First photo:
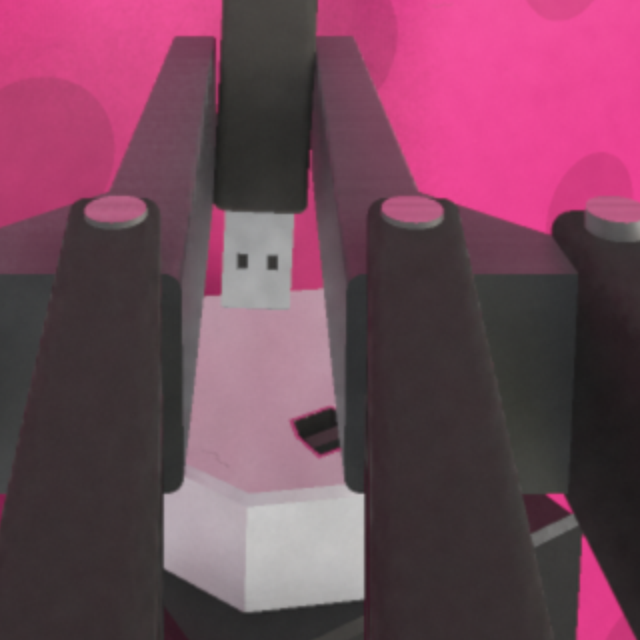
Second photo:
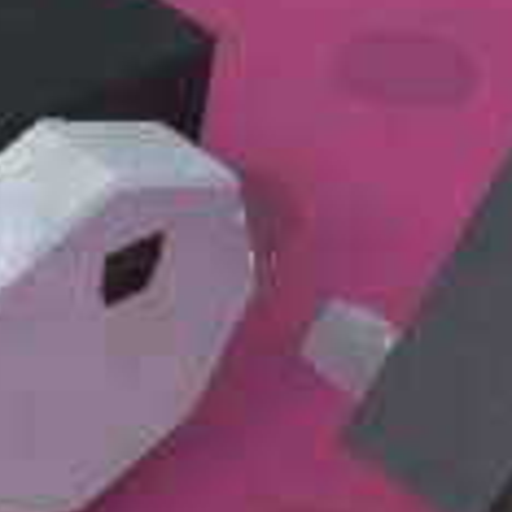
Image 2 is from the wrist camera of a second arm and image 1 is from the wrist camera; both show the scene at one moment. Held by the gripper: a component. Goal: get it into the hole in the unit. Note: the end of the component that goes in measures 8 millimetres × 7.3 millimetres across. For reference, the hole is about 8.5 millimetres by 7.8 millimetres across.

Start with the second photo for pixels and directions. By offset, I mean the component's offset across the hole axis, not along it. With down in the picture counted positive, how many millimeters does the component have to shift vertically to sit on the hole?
8.2 mm
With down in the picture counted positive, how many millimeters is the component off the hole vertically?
-8.2 mm
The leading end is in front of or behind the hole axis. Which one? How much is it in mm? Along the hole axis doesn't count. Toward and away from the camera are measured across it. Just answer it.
behind, 8.0 mm
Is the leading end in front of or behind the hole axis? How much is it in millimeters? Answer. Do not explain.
behind, 8.0 mm
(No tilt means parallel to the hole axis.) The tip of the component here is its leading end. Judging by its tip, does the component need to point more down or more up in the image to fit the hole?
down
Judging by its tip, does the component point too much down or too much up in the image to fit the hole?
up
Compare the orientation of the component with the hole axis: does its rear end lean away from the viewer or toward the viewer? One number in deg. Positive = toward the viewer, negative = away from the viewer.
+0.7
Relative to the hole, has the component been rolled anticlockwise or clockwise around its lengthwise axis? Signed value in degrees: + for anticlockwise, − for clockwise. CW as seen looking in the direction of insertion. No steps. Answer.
-32.5
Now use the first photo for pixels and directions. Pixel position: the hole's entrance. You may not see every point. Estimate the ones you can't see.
(329, 429)
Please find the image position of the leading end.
(255, 296)
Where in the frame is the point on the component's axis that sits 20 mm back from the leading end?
(263, 132)
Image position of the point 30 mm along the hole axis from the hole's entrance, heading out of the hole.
(336, 202)
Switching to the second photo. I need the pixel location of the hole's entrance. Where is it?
(130, 271)
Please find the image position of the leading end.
(330, 329)
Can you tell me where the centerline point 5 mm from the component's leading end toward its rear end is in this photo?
(361, 355)
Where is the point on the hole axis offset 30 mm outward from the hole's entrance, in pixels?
(319, 417)
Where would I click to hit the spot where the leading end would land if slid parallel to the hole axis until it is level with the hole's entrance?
(203, 236)
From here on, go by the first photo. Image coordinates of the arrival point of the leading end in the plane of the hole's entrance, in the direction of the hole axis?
(251, 456)
